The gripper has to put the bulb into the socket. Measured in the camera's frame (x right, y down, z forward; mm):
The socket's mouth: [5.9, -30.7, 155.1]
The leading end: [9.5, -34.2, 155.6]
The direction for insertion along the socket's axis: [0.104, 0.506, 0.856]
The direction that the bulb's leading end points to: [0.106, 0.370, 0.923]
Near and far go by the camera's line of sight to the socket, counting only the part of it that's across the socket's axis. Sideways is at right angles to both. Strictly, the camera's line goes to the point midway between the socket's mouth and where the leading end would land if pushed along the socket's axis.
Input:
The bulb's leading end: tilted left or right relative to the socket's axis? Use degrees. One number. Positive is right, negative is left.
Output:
1

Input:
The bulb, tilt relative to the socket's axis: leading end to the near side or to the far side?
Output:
Far side

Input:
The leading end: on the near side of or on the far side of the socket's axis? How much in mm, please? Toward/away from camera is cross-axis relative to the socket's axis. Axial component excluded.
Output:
Far side, 3.1 mm

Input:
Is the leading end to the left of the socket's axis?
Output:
No
